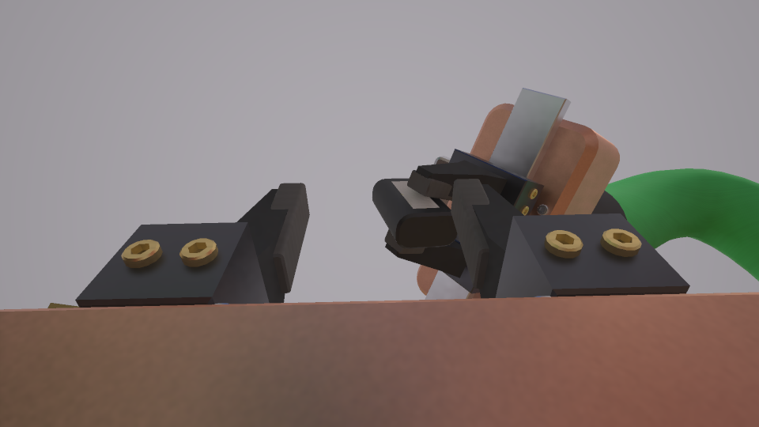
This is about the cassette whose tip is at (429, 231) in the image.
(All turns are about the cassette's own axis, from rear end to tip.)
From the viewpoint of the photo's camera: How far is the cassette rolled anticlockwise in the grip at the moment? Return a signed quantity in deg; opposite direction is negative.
18

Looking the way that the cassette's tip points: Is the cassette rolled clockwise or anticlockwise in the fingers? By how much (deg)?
18° clockwise

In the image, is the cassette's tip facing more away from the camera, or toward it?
Toward
